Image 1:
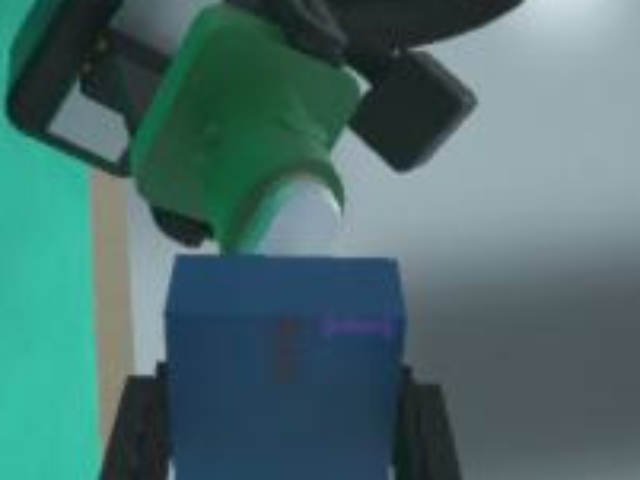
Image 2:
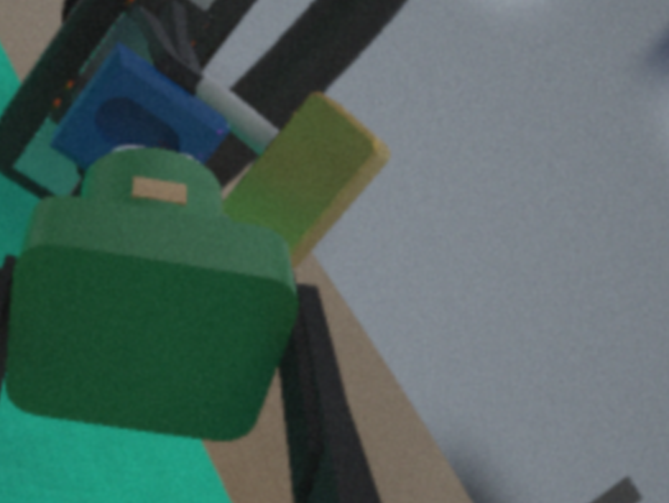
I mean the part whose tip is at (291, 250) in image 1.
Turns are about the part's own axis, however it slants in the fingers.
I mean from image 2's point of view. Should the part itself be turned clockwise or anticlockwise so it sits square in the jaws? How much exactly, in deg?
Anticlockwise, 7°

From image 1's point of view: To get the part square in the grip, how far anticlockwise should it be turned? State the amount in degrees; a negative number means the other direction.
-7

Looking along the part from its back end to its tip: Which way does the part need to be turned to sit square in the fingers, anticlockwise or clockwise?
Anticlockwise

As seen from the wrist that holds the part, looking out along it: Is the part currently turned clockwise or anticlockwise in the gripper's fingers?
Clockwise
